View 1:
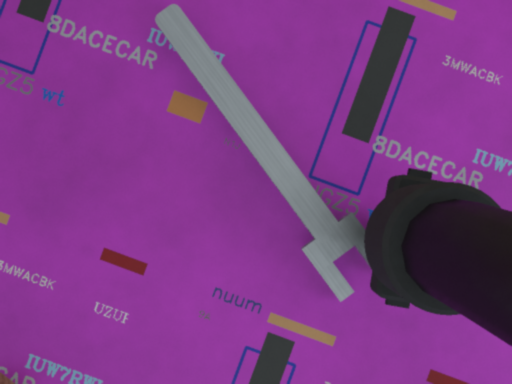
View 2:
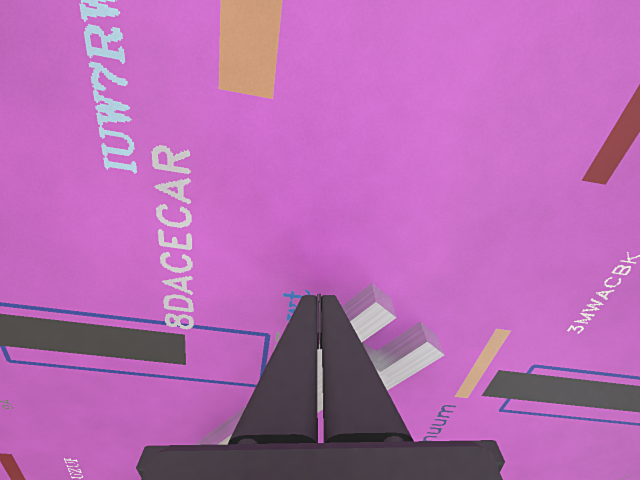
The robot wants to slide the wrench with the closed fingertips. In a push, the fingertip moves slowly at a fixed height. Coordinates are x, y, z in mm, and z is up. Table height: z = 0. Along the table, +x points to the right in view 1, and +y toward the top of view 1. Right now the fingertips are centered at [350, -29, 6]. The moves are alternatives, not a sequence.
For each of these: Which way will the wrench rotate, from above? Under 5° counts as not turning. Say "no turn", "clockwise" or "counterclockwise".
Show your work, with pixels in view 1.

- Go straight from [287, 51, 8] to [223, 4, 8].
Center of mass: [273, 159]
Path: [305, 127] to [220, 189]
Looking along the push, its line passes 5 mm right of the center of mass.
Pushing on the right turns it counterclockwise.
Answer: counterclockwise

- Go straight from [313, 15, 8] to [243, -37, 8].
Center of mass: [273, 159]
Path: [339, 175] to [246, 243]
Looking along the push, its line passes 39 mm left of the center of mass.
Pushing on the left turns it clockwise.
Answer: clockwise
